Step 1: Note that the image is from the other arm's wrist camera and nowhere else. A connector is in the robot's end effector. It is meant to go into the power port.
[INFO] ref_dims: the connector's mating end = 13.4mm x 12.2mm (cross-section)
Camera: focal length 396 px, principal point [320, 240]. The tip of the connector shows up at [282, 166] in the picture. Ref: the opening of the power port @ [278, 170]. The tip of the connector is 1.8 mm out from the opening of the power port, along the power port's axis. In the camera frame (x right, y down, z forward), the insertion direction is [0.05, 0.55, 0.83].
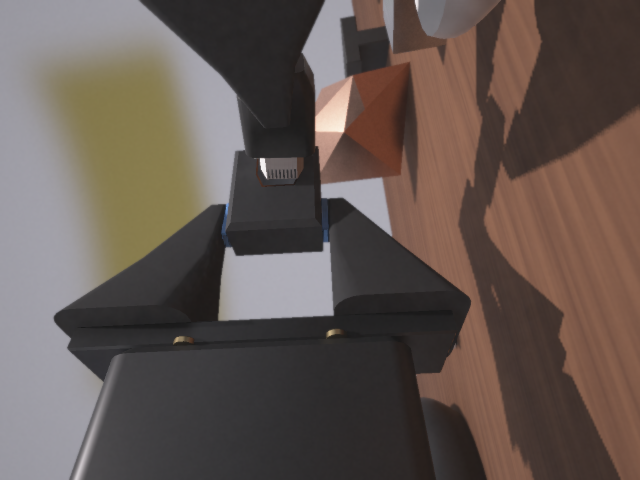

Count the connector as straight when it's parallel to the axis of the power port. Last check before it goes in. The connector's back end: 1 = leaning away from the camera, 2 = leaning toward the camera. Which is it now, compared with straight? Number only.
1

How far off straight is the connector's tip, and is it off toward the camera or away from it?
6°, toward the camera

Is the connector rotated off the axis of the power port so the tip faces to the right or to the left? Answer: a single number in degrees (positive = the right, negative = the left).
-5

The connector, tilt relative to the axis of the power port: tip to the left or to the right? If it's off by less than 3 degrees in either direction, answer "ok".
Left

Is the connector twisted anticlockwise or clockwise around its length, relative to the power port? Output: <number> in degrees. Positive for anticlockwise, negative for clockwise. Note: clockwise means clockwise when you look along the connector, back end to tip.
+2

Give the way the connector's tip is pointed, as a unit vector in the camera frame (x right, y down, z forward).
[-0.01, 0.65, 0.76]

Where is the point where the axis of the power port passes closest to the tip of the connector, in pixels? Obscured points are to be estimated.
[278, 166]

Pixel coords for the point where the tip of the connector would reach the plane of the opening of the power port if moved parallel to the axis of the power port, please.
[283, 170]

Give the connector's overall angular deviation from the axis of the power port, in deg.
8 degrees
